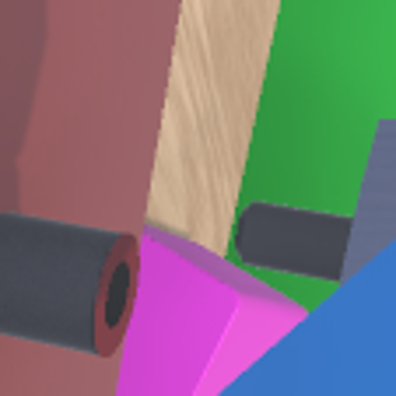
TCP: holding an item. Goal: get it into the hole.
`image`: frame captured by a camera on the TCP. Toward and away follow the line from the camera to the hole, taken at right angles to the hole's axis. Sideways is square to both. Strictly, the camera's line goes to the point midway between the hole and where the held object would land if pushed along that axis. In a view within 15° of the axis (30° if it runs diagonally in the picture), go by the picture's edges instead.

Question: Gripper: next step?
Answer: Shift the item 7.1 mm toward the bottom of the picture and 1.3 mm to the near side. Then guide it straight in.
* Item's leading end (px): (241, 231)
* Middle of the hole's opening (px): (117, 294)
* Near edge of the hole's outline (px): (106, 293)
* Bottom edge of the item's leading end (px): (237, 253)
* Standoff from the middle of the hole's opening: 10.0 mm
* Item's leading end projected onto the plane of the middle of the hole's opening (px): (137, 212)
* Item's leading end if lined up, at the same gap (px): (224, 315)
